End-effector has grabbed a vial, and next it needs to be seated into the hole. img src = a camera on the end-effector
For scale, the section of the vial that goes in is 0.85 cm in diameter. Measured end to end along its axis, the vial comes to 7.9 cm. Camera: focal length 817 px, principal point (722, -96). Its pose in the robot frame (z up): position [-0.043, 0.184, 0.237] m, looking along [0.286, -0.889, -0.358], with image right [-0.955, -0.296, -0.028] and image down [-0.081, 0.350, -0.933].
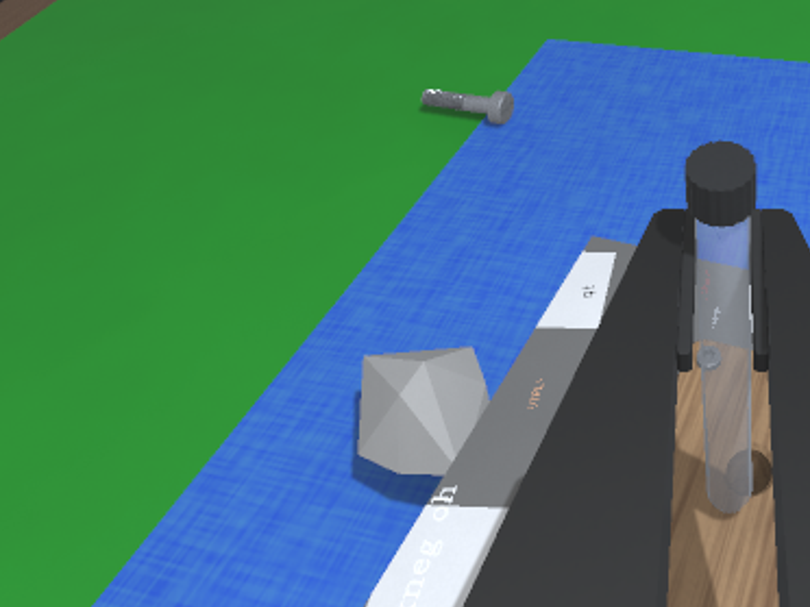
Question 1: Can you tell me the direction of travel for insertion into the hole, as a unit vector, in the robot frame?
[0.00, 0.00, -1.00]
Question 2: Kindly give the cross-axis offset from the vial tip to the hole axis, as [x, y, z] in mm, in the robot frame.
[-1.8, -7.1, 0.0]
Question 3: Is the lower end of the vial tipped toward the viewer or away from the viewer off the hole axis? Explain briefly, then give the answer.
Lower end at (729, 490)
50 mm back along its center line: (724, 303)
If it were straight, that would be at (721, 287)
The difference has a component of 16.1 px toward the viewer
At about 4.91 px/mm, that's 16.1 / 4.91 = 3.3 mm
Its rear end leans asin(3.3 / 50) = 4° that way, so its lower end points away from the viewer
Answer: Away
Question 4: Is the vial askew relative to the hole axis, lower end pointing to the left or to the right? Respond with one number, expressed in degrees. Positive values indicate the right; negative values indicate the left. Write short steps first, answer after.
Lower end at (729, 490)
50 mm back along its center line: (724, 303)
If it were straight, that would be at (721, 287)
The difference has a component of 2.4 px to the right
At about 6.1 px/mm, that's 2.4 / 6.1 = 0.4 mm
Its rear end leans asin(0.4 / 50) = 0° that way
Answer: 0
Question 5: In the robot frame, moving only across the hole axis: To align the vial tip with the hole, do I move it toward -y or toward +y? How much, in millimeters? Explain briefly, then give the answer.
Move to the right ≈ 3.9 mm, along [-0.95, -0.31, 0.00]
Move away from the viewer ≈ 6.2 mm, along [0.31, -0.95, 0.00]
y: 3.9 × -0.31 + 6.2 × -0.95 = -7.1 mm
Answer: -y, 7.1 mm
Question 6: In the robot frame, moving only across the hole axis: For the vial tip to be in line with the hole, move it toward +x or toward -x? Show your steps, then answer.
Move to the right ≈ 3.9 mm, along [-0.95, -0.31, 0.00]
Move away from the viewer ≈ 6.2 mm, along [0.31, -0.95, 0.00]
x: 3.9 × -0.95 + 6.2 × 0.31 = -1.8 mm
Answer: -x
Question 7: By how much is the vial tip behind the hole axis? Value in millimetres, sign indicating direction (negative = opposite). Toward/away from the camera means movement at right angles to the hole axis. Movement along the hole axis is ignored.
-6.2
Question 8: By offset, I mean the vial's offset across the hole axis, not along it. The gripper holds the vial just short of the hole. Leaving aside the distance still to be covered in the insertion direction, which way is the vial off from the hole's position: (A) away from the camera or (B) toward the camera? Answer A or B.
B
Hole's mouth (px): (749, 468)
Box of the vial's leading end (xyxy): [709, 469, 749, 512]
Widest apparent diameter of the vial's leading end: 43 px
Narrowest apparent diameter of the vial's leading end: 40 px
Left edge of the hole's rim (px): (726, 468)
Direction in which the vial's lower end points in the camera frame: [0.02, 0.91, 0.42]
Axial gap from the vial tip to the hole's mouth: 3.1 mm
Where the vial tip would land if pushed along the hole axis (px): (729, 501)
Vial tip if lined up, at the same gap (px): (748, 457)
